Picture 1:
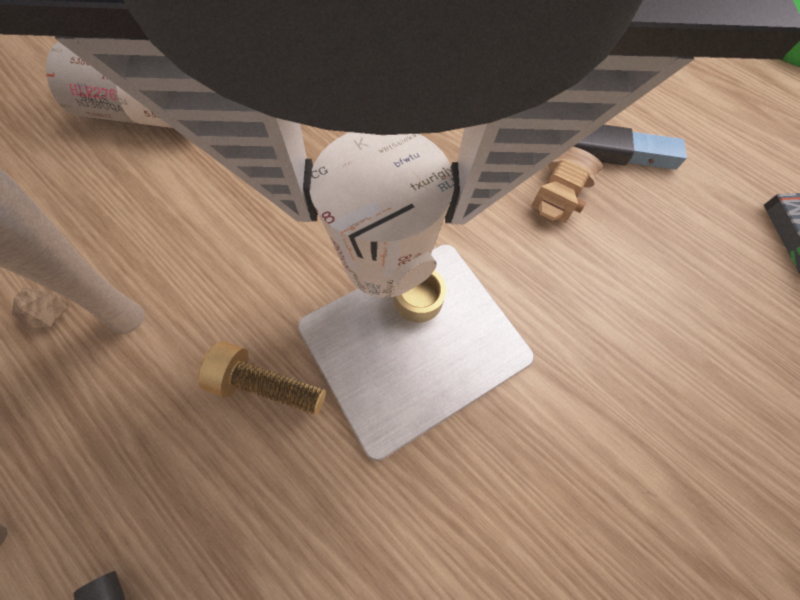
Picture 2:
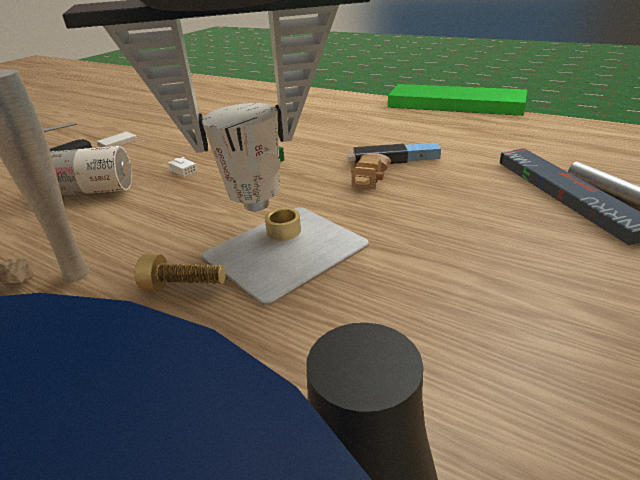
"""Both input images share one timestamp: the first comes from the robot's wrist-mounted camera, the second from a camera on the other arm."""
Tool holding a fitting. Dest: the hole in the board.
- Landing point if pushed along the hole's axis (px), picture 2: (258, 217)
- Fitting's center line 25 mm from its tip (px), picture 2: (249, 166)
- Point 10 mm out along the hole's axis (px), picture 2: (280, 201)
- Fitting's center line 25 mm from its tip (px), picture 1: (384, 237)
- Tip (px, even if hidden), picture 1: (386, 272)
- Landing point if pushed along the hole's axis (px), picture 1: (385, 281)
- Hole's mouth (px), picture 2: (282, 216)
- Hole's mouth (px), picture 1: (420, 288)
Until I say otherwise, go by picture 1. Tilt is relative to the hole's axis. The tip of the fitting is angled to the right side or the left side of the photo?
It is angled to the right side.
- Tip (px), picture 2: (256, 205)
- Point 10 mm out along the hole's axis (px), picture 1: (422, 277)
